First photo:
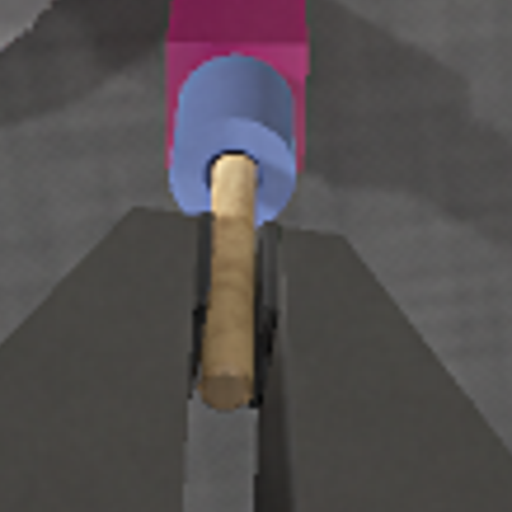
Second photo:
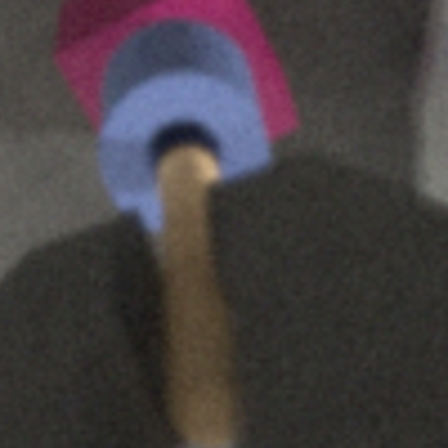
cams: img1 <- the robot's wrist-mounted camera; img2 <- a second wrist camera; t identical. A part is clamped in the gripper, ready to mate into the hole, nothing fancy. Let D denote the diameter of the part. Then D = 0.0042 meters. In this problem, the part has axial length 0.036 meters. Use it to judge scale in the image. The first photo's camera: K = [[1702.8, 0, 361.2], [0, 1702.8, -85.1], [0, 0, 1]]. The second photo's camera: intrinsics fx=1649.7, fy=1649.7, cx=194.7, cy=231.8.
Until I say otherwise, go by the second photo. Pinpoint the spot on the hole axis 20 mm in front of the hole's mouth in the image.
[195, 263]

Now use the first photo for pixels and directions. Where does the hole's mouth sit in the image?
[232, 175]

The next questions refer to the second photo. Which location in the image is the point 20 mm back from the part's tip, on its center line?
[199, 285]

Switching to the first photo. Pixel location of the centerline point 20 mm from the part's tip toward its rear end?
[230, 279]

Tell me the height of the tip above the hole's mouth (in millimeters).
1.0 mm

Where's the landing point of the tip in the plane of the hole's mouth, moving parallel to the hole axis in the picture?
[235, 166]

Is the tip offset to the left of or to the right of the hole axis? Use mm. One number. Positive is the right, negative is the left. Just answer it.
+0.2

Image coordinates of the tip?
[235, 171]

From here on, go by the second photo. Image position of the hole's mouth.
[183, 155]

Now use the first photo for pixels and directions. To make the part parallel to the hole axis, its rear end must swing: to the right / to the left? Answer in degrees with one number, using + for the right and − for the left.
0

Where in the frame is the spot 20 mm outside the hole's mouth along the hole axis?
[227, 283]

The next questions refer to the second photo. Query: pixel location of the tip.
[187, 172]

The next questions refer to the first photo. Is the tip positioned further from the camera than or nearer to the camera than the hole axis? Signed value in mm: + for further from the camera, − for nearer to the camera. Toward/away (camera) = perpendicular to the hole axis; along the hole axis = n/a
-1.0

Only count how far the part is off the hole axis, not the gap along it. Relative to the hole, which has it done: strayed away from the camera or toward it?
toward

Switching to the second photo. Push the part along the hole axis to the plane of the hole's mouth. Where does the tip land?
[187, 168]
